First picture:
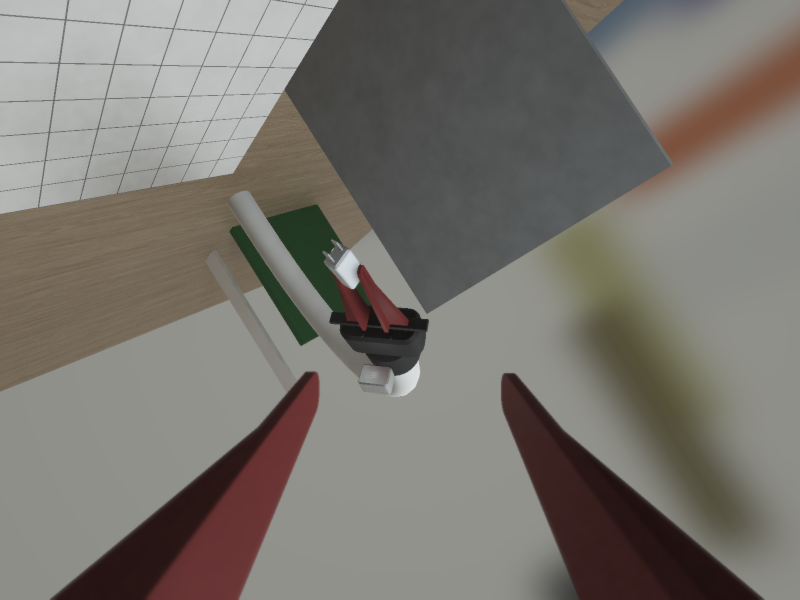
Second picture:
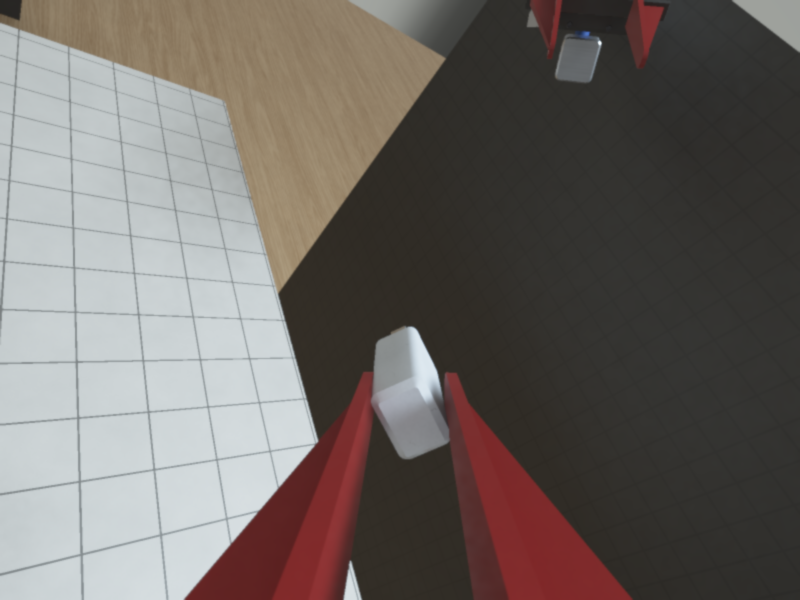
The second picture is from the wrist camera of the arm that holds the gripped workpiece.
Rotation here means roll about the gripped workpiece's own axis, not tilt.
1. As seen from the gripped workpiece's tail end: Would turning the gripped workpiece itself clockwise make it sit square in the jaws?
yes
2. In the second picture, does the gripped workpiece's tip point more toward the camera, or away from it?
away
